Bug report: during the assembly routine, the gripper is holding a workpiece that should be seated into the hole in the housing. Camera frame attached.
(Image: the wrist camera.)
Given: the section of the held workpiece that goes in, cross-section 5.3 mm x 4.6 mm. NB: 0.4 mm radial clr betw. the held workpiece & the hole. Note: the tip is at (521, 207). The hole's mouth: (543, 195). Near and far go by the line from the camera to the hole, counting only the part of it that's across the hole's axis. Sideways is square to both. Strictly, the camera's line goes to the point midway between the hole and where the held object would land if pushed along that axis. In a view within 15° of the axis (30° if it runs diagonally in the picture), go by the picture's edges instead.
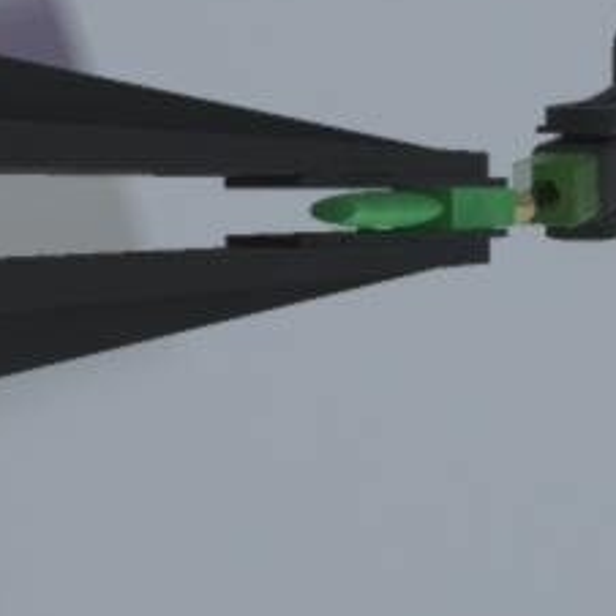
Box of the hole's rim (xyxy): [527, 179, 560, 211]
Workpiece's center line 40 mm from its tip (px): (377, 209)
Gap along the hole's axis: 11.0 mm
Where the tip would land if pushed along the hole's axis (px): (543, 195)
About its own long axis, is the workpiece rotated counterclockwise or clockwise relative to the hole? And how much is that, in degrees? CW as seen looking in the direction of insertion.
Counterclockwise, 4°
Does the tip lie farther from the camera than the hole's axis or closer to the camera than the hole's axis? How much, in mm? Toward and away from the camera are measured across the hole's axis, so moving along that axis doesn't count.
0.0 mm
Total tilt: 11°
